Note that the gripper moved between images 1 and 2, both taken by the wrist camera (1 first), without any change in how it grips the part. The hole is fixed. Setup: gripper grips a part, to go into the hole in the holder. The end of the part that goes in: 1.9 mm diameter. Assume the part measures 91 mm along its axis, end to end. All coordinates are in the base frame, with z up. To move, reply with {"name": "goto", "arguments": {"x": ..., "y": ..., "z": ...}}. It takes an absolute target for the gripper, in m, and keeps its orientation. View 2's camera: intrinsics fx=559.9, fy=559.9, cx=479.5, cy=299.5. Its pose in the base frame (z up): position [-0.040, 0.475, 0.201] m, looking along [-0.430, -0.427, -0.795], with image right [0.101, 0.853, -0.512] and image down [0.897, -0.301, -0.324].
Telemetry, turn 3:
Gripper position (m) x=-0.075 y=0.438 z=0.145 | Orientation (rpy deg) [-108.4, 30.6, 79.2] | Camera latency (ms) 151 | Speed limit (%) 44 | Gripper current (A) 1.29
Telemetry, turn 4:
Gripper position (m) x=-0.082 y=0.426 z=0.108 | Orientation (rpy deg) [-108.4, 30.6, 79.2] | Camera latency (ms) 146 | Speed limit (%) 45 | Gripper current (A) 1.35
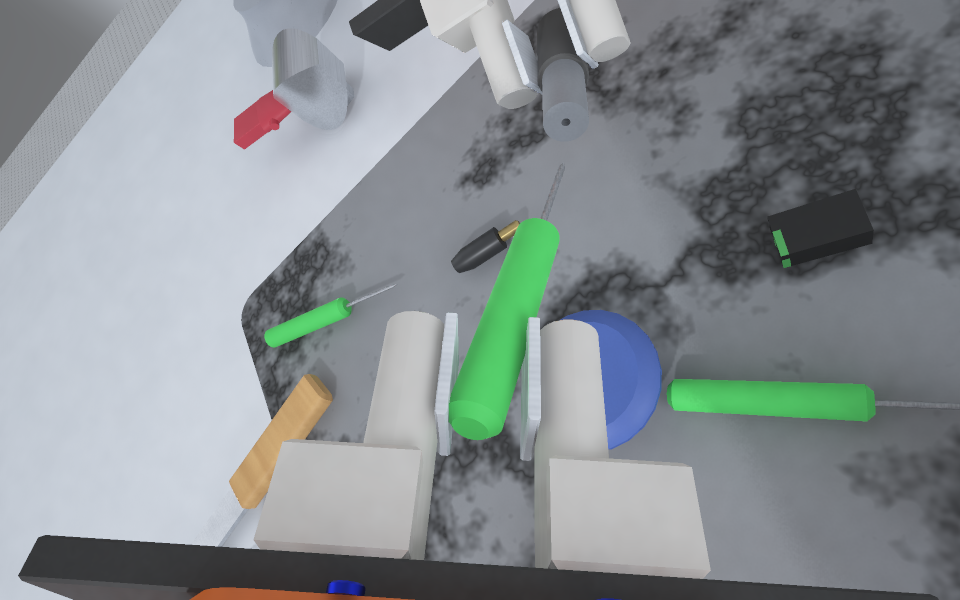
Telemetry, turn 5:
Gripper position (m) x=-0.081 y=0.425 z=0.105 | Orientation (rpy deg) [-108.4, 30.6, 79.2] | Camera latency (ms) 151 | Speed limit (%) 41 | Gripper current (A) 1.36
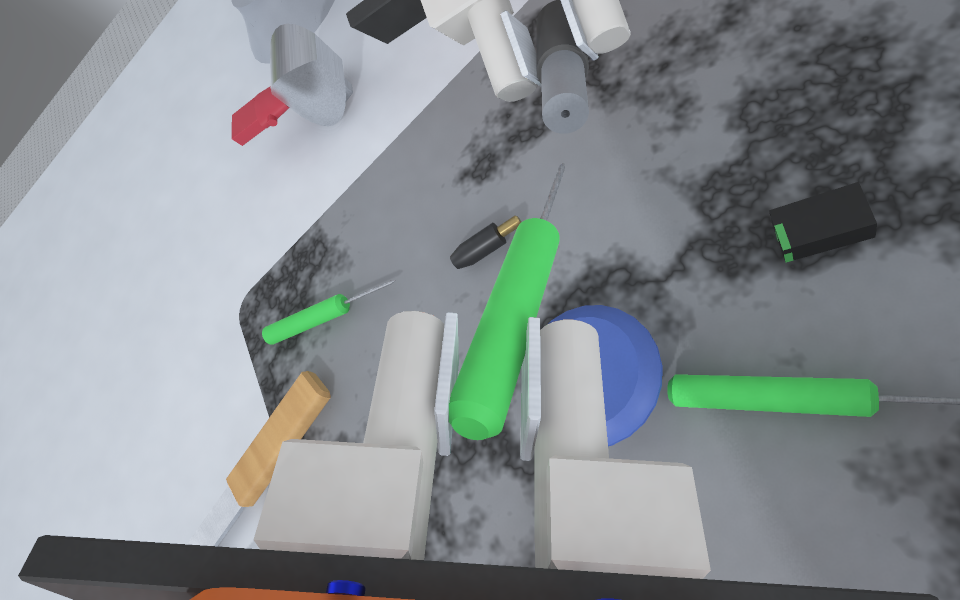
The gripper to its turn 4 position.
{"name": "goto", "arguments": {"x": -0.082, "y": 0.426, "z": 0.108}}

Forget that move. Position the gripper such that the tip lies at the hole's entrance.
{"name": "goto", "arguments": {"x": -0.096, "y": 0.429, "z": 0.106}}
